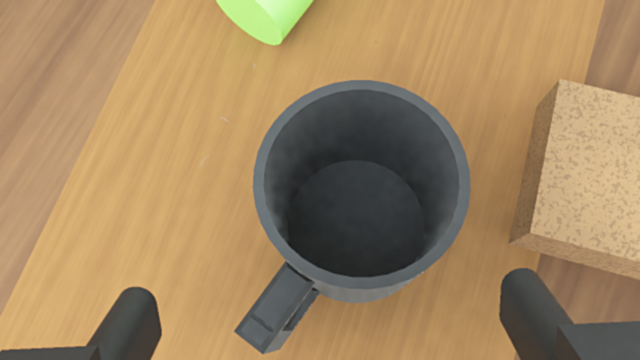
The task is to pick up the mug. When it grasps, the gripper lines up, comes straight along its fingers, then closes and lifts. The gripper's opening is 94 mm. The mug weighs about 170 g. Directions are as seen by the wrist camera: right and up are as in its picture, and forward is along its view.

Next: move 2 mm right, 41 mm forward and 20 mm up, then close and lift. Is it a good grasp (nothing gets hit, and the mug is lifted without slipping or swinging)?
Yes.

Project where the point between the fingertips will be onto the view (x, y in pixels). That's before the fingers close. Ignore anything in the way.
[331, 222]

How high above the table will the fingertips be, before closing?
60 mm
